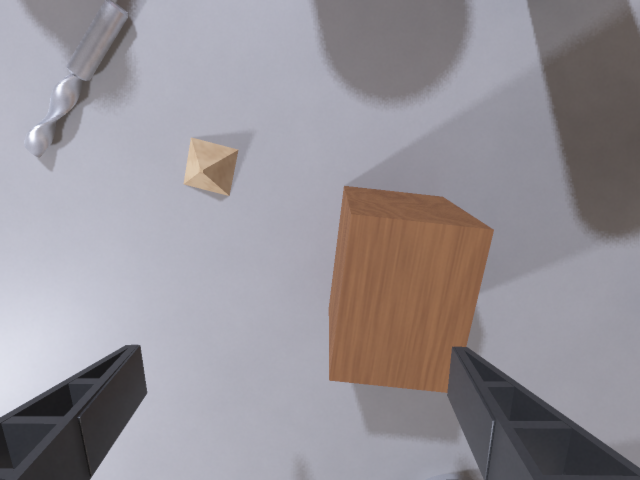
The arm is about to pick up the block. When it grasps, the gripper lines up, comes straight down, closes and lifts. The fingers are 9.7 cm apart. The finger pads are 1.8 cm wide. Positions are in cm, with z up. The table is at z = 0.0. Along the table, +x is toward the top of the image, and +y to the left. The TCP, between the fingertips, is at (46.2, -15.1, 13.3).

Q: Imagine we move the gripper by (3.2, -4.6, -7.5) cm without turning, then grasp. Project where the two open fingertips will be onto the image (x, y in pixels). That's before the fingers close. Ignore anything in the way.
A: (301, 217) and (507, 217)

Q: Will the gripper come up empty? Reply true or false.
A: false
